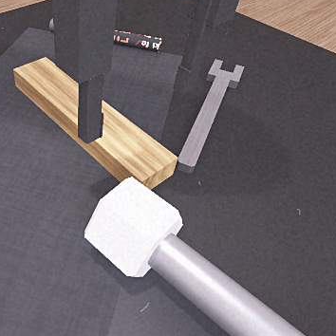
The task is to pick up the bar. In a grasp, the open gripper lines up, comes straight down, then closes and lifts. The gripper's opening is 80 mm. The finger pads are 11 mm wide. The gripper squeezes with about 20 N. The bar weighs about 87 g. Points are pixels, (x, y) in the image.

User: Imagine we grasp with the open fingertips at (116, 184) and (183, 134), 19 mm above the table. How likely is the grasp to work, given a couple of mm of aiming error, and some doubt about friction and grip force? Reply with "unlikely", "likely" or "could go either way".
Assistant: could go either way
